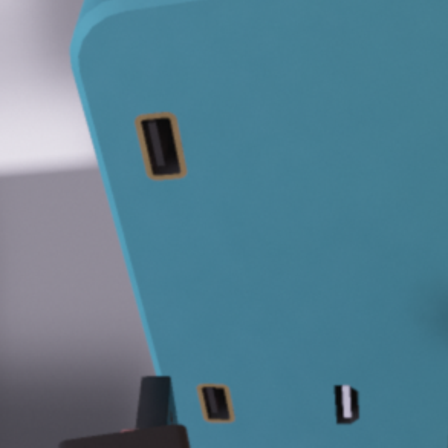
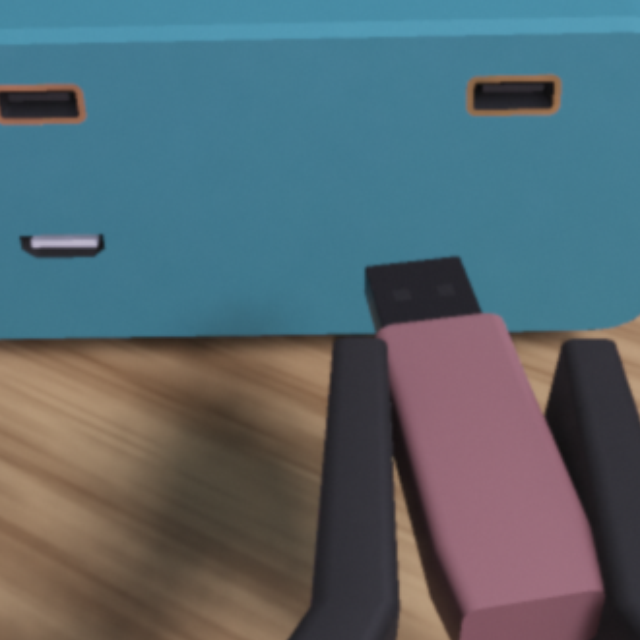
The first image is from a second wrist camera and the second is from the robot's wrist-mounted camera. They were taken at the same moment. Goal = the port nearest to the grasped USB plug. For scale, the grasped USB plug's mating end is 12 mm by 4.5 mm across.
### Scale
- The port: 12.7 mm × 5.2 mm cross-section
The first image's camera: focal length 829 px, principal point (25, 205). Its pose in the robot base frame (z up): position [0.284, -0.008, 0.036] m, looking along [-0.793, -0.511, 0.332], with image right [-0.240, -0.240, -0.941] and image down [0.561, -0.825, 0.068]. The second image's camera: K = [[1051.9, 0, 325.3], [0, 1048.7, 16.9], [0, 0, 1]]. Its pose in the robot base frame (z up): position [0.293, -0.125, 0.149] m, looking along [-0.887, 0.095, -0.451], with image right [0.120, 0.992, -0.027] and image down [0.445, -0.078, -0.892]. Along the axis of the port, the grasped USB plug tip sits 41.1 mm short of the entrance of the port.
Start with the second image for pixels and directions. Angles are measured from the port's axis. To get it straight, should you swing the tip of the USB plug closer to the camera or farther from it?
farther

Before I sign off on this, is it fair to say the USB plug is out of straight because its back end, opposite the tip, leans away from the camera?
Yes

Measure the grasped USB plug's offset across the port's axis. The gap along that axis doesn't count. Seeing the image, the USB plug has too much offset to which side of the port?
The left

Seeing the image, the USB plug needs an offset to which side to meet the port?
The right

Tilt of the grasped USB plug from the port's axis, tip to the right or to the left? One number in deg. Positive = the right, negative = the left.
-9

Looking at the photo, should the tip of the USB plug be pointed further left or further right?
It should be pointed further right.
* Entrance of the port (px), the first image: (161, 147)
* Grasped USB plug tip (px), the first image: (160, 404)
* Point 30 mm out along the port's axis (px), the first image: (143, 268)
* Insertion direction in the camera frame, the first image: [0.21, -0.66, 0.72]
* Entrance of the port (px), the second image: (513, 95)
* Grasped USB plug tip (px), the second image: (411, 273)
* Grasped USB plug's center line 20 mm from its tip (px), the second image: (455, 402)
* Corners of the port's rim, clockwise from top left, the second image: (473, 82), (555, 80), (552, 108), (472, 110)
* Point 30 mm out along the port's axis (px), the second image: (548, 212)
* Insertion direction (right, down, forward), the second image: [0.01, -0.45, 0.89]
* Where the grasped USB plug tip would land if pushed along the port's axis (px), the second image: (394, 100)
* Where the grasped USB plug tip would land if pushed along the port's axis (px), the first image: (180, 224)

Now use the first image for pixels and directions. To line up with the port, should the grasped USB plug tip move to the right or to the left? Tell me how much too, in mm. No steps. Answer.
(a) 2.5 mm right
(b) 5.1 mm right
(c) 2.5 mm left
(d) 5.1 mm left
d
